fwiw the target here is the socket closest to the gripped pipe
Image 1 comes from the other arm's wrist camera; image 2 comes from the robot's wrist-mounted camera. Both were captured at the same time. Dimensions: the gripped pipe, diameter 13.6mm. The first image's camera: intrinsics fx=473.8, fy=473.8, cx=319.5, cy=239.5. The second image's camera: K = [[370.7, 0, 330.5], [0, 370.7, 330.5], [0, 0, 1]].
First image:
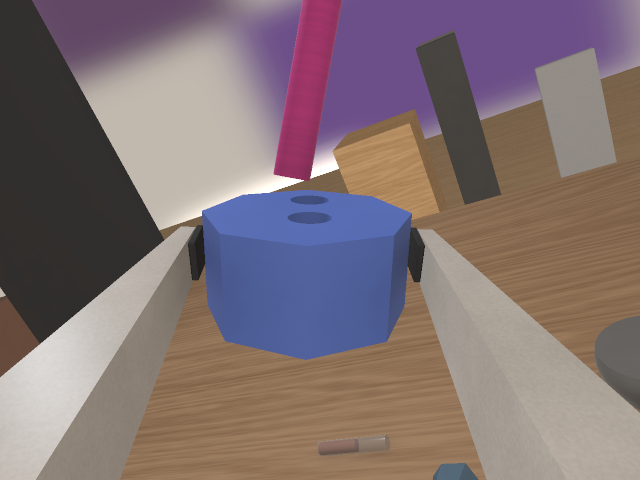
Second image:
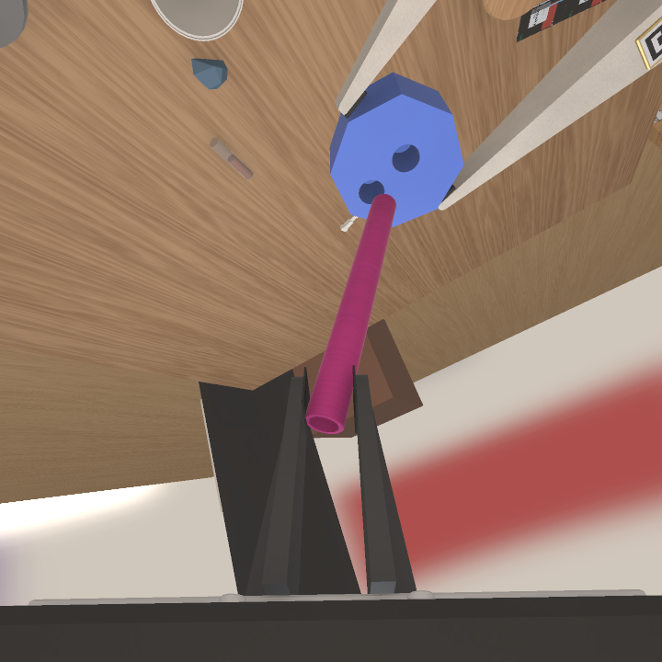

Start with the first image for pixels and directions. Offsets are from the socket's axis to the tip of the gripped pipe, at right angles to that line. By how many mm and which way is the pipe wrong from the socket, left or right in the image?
6.7 mm left

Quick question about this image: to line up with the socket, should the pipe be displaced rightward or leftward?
It should be displaced rightward.

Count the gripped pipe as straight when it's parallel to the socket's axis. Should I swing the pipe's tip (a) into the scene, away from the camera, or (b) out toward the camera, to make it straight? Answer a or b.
a

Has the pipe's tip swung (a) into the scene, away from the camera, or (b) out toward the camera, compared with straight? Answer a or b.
b

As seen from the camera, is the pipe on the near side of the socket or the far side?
near

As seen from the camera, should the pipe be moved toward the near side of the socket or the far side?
far

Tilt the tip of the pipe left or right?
Right
